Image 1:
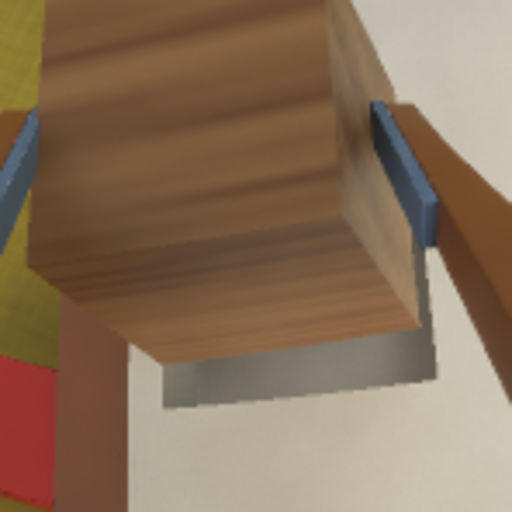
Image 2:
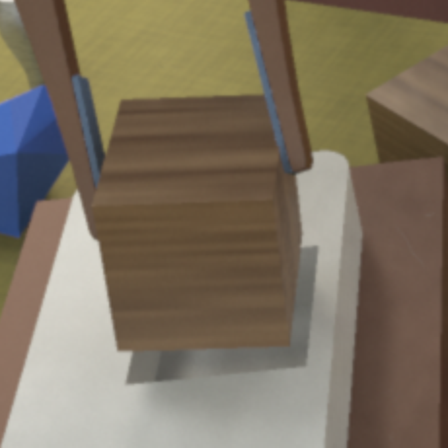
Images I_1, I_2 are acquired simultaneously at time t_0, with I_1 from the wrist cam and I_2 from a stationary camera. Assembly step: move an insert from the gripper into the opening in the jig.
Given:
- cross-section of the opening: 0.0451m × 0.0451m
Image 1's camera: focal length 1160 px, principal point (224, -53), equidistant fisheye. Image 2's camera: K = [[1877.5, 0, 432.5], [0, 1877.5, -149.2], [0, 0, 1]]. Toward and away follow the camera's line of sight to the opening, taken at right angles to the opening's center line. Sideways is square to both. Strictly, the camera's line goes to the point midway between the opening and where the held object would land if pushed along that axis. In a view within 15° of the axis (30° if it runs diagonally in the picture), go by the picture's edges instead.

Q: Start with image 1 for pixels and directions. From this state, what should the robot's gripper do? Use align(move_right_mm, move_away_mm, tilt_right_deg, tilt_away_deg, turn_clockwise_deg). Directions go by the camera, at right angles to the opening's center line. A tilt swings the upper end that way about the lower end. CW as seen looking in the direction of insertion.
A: align(-2.0, -2.7, 5, -3, 0)
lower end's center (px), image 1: (281, 226)
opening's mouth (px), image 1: (291, 268)
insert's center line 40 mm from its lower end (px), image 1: (188, 111)
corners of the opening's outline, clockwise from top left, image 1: (164, 167), (411, 130), (438, 379), (163, 409)
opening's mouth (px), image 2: (225, 312)
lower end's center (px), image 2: (213, 290)
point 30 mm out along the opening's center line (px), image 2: (201, 219)
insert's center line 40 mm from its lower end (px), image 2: (195, 162)
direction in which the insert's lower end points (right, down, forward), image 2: [0.05, 0.88, 0.47]
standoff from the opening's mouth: 10.3 mm
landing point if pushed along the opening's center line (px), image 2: (221, 321)
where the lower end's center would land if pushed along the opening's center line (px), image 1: (294, 249)

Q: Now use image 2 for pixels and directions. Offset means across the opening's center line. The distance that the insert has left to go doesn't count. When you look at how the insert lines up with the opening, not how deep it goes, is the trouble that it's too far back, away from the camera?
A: No

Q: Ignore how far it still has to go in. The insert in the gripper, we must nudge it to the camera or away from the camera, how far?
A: Away from the camera, 3.0 mm.
